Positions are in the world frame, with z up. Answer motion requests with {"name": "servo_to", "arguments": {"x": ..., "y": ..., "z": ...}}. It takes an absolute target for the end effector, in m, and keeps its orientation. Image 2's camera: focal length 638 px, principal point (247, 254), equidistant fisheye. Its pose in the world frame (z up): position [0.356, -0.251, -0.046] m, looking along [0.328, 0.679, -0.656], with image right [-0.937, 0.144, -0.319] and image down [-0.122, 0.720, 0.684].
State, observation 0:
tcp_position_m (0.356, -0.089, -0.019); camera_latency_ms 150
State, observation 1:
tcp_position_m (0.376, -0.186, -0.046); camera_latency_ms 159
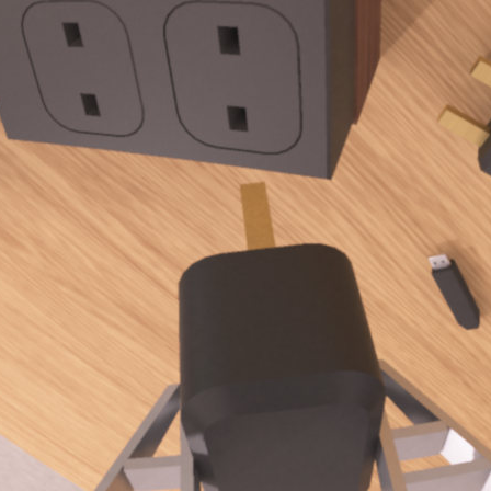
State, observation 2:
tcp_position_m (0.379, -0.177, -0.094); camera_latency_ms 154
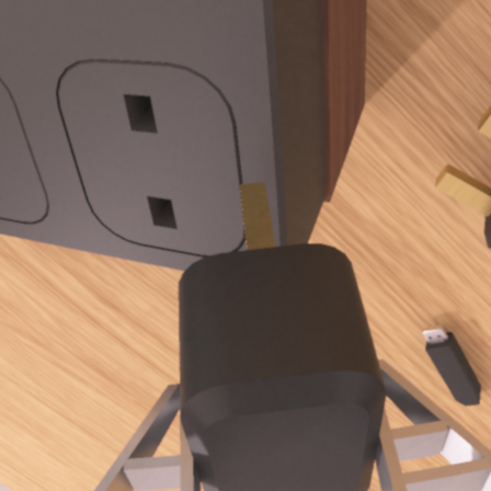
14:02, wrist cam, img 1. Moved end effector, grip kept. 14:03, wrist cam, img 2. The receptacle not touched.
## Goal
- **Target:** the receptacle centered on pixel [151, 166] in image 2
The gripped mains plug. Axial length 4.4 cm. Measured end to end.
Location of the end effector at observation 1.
(0.376, -0.186, -0.046)

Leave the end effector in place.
{"name": "servo_to", "arguments": {"x": 0.379, "y": -0.177, "z": -0.094}}

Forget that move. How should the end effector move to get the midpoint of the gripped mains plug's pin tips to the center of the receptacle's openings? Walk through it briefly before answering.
Now at (0.379, -0.177, -0.094)
Move by (0.020, -0.012, -0.005)
x: 0.379 + 0.020 = 0.399
y: -0.177 - 0.012 = -0.189
z: -0.094 - 0.005 = -0.099
Answer: {"name": "servo_to", "arguments": {"x": 0.399, "y": -0.189, "z": -0.099}}
